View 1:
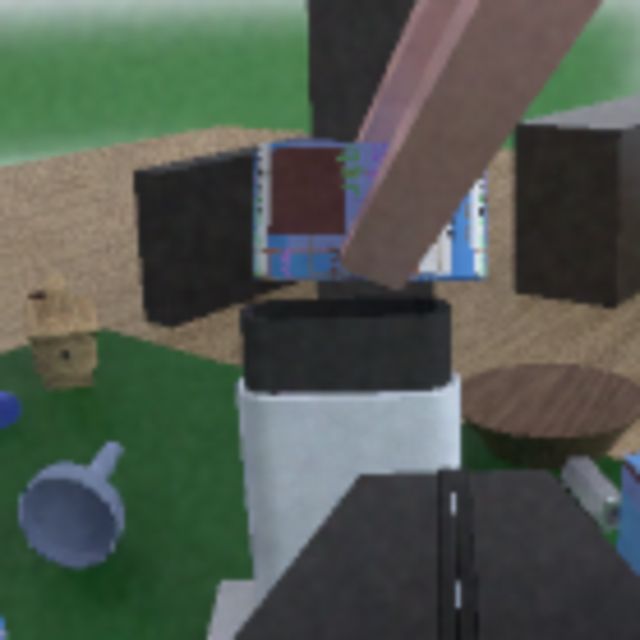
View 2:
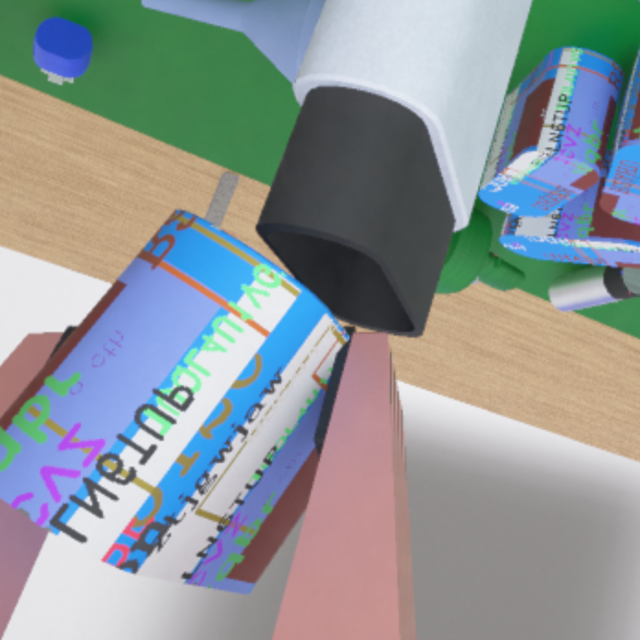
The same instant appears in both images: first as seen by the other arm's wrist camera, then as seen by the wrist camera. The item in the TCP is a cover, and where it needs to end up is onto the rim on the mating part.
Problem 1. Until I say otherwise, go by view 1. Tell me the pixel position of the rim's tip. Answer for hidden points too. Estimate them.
x=344, y=308

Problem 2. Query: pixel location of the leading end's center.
x=370, y=279

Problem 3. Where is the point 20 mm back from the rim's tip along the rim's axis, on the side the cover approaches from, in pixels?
x=342, y=234

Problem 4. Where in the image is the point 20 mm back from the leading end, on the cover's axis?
x=369, y=204

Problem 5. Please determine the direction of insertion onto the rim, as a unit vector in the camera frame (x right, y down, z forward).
[0.01, 0.98, 0.21]

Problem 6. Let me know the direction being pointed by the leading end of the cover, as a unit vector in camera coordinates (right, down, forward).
[0.01, 0.99, -0.11]

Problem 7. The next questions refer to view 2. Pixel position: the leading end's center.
x=294, y=310

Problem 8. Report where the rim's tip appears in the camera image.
x=349, y=288

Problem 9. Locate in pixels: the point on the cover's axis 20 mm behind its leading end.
x=203, y=433

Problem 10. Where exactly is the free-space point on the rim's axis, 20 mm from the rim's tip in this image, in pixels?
x=305, y=420

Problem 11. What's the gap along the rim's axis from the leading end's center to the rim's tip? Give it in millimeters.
6 mm

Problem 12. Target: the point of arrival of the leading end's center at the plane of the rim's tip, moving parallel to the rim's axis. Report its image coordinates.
x=309, y=268

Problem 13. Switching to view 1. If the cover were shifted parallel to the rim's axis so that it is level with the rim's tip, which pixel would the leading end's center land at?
x=370, y=302

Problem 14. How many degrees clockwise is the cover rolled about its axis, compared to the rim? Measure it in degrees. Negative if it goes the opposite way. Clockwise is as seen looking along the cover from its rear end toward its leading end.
-1.6

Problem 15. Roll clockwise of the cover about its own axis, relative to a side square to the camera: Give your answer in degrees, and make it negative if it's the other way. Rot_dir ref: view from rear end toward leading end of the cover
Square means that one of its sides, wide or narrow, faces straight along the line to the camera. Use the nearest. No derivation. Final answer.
-1.3

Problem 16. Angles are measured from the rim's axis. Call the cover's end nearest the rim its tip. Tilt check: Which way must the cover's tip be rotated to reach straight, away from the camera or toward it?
The tip must be rotated 18.1° away from the camera.

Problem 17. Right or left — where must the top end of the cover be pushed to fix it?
It must be pushed to the left.

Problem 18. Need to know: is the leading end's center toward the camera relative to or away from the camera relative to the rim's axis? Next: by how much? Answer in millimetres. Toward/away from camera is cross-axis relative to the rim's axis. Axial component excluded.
5 mm away

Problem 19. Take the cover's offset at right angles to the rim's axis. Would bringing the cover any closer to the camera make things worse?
No
